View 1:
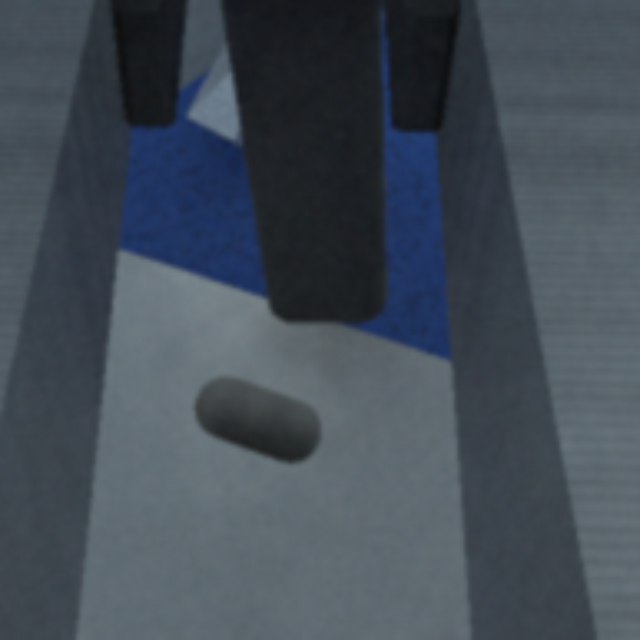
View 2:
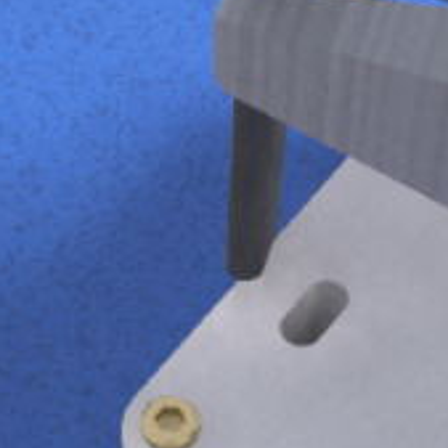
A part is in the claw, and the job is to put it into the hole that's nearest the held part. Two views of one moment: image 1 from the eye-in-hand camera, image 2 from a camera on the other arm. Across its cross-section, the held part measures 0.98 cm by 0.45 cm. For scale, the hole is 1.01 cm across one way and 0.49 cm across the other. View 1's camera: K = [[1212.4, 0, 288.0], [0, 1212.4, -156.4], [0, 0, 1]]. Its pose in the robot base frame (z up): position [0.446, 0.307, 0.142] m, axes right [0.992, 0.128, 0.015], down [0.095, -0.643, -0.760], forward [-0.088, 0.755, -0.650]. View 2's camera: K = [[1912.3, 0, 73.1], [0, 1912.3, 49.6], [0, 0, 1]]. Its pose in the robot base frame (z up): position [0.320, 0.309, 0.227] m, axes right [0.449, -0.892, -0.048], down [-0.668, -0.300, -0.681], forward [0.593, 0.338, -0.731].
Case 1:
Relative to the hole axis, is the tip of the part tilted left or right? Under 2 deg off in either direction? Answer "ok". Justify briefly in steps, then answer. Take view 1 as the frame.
Tip at (327, 298)
30 mm back along its center line: (307, 75)
If it were straight, that would be at (343, 60)
The difference has a component of 35.7 px left
At about 15.4 px/mm, that's 35.7 / 15.4 = 2.3 mm
Its top leans asin(2.3 / 30) = 4° that way, so its tip points right
Final answer: right
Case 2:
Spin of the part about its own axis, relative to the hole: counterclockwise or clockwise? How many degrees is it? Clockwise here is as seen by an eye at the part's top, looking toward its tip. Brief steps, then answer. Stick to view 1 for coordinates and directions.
Across its tip, its midline runs from (268, 299) to (386, 296)
Matched to the hole, that would run from (271, 281) to (384, 315)
So it's rolled about 19° counterclockwise
Final answer: counterclockwise, 19 deg
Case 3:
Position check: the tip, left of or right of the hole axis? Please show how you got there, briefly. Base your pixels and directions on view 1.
Tip at (327, 298), hole at (258, 418)
Gap along the axis ≈ 1.9 mm
Pushed straight in, it lands at (326, 309)
Its miss has a component of 64.4 px right
Scale that way ≈ 12.57 px/mm
Offset = 64.4 / 12.57 = 5.1 mm
Final answer: right
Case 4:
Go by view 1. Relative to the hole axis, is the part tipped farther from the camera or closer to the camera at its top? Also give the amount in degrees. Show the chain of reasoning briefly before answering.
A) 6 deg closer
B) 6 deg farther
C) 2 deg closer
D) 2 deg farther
If it were straight, the part would be seen about 29° from end-on
It's seen about 27° from end-on
Its top leans 29 - 27 = 2° closer to the camera, so its tip points farther from the camera
Final answer: C
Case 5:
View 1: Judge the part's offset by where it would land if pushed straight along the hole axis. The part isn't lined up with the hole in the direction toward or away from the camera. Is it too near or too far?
Too far
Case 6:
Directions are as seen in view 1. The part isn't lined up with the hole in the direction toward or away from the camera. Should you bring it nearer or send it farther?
Nearer
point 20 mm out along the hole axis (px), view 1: (257, 281)
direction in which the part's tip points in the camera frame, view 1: [0.06, 0.73, 0.68]
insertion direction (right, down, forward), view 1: [-0.01, 0.76, 0.65]
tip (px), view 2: (251, 246)
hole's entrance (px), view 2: (314, 312)
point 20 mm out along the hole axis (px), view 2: (322, 202)
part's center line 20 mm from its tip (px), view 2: (258, 146)
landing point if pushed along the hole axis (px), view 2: (251, 256)
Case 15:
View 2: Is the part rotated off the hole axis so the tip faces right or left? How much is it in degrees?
left, 1 deg
